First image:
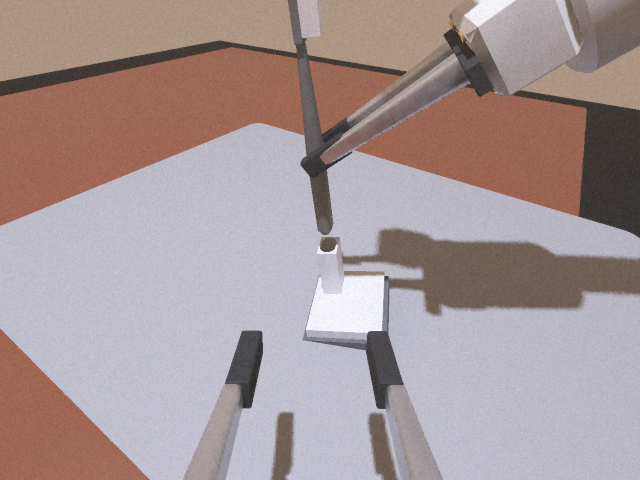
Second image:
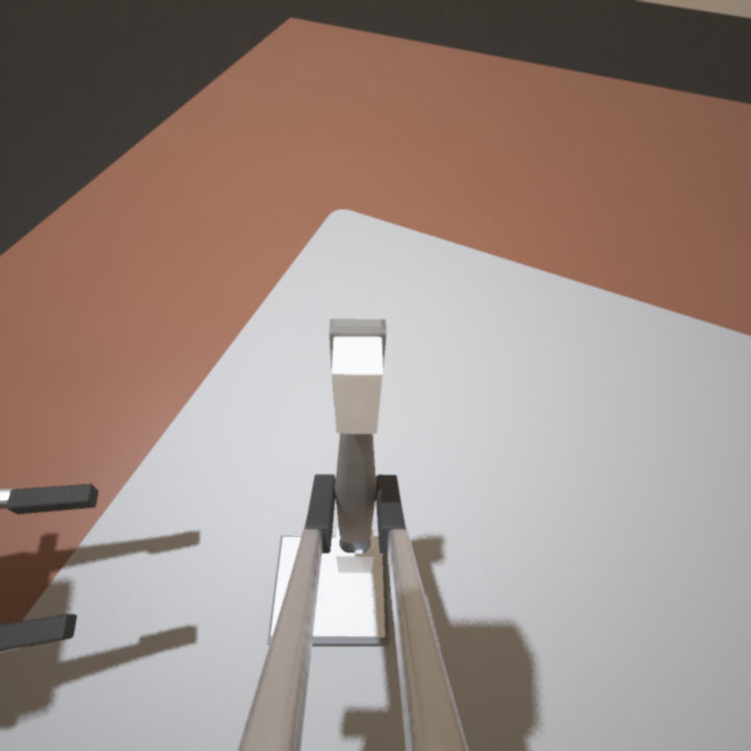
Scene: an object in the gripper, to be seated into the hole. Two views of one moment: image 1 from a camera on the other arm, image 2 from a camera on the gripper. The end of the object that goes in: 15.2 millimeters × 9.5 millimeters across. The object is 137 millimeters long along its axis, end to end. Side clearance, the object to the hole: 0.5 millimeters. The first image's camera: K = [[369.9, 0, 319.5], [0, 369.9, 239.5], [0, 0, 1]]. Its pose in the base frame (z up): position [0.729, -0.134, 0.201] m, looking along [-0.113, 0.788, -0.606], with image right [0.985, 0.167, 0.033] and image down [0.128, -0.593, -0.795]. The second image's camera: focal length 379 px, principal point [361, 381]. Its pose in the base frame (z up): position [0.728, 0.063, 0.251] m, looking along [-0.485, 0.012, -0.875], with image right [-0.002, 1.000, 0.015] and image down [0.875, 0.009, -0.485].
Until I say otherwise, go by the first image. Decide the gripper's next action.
It's lined up and straight, so push it straight in.
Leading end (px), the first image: [326, 231]
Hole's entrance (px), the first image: [328, 244]
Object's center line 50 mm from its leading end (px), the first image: [316, 160]
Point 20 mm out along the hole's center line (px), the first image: [324, 220]
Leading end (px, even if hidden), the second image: [355, 534]
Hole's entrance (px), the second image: [355, 542]
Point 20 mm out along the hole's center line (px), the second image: [355, 529]
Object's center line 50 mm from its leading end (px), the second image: [355, 495]
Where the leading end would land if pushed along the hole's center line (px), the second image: [355, 541]
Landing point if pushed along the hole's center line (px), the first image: [328, 244]
